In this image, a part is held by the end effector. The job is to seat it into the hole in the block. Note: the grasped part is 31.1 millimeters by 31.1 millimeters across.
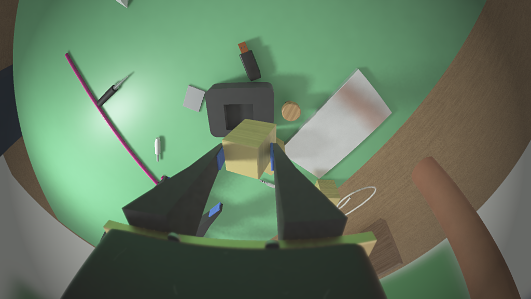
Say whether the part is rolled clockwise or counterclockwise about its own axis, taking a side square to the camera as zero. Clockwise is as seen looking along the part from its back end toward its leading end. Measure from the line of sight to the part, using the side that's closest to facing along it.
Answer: counterclockwise
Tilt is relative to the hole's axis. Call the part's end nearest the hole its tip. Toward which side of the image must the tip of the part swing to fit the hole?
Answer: Left
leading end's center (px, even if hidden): (260, 135)
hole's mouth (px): (239, 117)
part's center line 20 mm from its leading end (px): (252, 146)
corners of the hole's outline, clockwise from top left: (223, 104), (252, 103), (253, 130), (226, 130)
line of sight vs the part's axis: 37°
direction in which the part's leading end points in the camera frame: [0.36, -0.52, 0.77]
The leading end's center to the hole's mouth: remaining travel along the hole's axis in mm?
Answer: Hard to tell from this far: probably 36 to 59 mm. A closer look would settle it.
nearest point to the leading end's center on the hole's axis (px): (234, 135)
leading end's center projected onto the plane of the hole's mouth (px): (261, 117)
